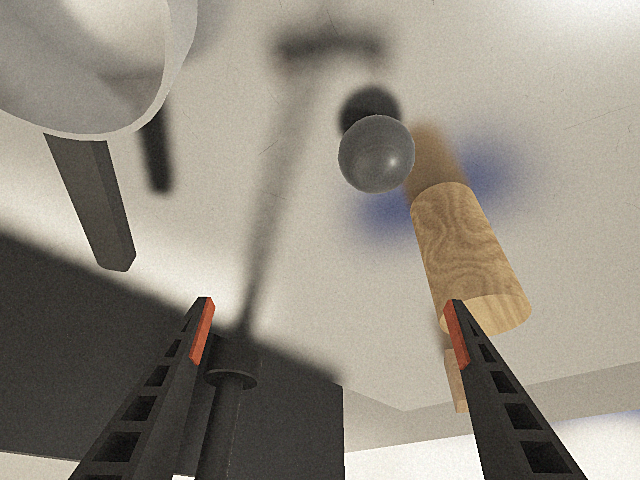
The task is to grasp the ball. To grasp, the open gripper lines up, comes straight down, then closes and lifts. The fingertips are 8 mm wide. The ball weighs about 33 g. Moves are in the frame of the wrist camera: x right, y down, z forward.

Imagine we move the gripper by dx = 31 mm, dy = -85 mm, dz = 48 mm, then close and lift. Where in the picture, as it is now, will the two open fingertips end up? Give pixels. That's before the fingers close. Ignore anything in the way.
[297, 134] and [466, 134]

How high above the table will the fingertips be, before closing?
32 mm

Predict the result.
It slips out as the fingers close.
